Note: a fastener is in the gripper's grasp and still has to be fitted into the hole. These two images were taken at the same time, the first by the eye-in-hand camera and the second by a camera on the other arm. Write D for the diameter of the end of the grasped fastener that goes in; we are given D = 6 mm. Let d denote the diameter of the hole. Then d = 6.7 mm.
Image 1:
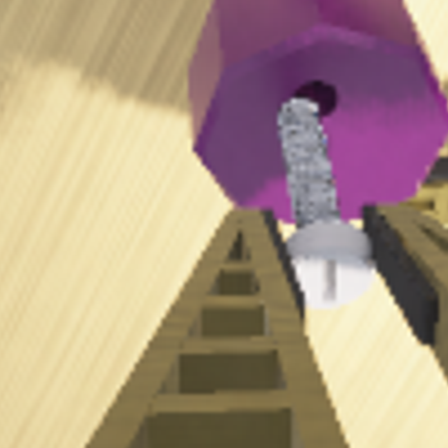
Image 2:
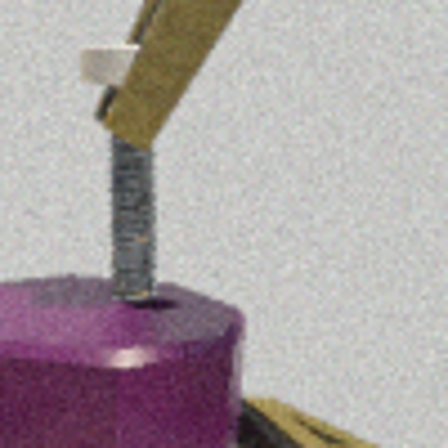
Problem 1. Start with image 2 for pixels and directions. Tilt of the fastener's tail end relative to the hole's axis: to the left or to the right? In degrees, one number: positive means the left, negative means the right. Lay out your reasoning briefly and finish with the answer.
Tip at (133, 296)
30 mm back along its center line: (128, 51)
If it were straight, that would be at (137, 51)
The difference has a component of 9.3 px to the left
At about 8.44 px/mm, that's 9.3 / 8.44 = 1.1 mm
Its tail end leans asin(1.1 / 30) = 2° that way, so its tip points to the right
=> 2
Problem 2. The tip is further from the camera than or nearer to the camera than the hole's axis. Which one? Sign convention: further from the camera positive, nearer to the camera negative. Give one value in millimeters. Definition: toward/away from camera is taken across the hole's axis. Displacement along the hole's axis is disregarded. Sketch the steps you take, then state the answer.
Image 2: tip at (133, 296), hole at (152, 303)
Image 1: tip at (297, 113), hole at (315, 100)
Let g be the gap along the axis, d the offset away from image 2's camera, and s the offset to the right in image 2
s ≈ -2.3 mm
In image 2 it looks 0.8 mm out along the axis: 0.97 g + 0.24 d = 0.8
In image 1 it looks -2.9 mm across the axis (right is positive): -0.94 d + 0.34 s = -2.9
Solving: g = 0.3 mm, d = 2.3 mm
=> 2.3
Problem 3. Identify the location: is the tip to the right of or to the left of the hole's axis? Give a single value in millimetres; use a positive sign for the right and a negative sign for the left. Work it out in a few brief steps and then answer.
Tip at (133, 296), hole at (152, 303)
Gap along the axis ≈ 0.3 mm
Pushed straight in, it lands at (133, 298)
Its miss has a component of 18.6 px to the left
Scale that way ≈ 8.09 px/mm
Offset = 18.6 / 8.09 = 2.3 mm
=> -2.3
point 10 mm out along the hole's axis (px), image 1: (325, 146)
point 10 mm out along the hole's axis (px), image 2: (154, 222)
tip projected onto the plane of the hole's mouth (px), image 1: (297, 112)
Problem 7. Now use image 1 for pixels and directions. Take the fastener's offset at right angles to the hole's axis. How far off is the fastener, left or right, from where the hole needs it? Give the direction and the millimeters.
2.8 mm left
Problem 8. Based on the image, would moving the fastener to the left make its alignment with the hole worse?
Yes
